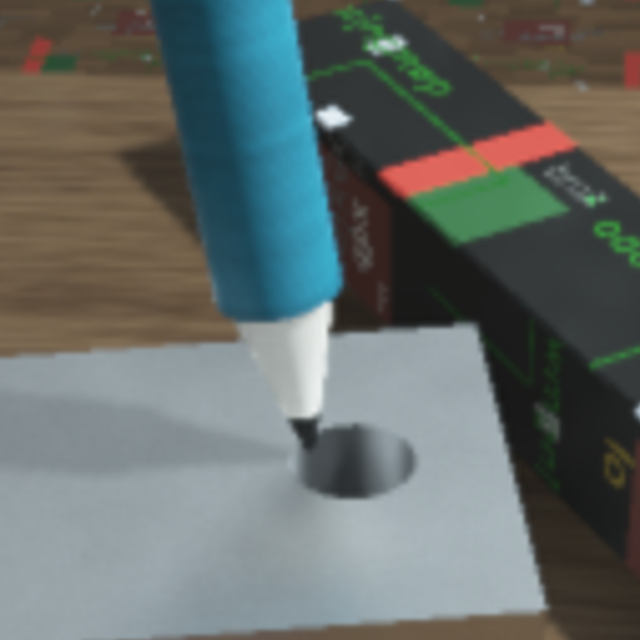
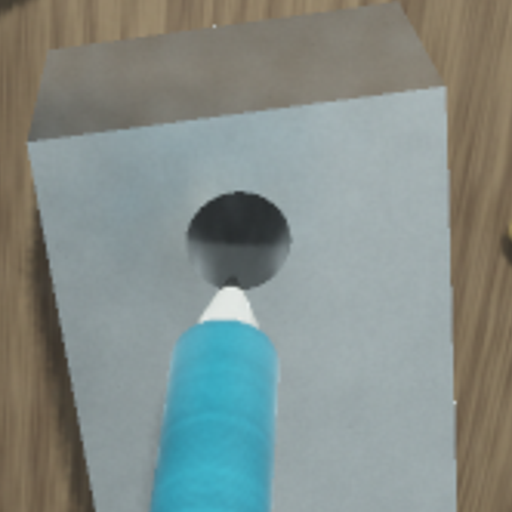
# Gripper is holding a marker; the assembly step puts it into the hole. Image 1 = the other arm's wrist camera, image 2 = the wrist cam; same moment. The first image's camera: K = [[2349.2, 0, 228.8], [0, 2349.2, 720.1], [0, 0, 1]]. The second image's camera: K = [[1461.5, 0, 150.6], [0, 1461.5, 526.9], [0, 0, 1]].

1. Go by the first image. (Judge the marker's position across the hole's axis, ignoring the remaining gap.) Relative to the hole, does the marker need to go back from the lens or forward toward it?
Forward toward the lens, 1.0 mm.
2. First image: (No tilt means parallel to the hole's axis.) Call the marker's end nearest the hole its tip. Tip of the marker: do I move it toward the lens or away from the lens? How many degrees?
Away from the lens, 6°
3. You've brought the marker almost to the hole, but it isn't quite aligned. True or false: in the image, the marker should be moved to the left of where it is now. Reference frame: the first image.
False
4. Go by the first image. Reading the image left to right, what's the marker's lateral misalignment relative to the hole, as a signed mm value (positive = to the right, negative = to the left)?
-5.0 mm
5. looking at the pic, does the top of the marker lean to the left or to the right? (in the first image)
left
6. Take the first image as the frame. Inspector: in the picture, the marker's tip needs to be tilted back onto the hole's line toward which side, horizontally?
Left
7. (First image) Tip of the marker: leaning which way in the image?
Right
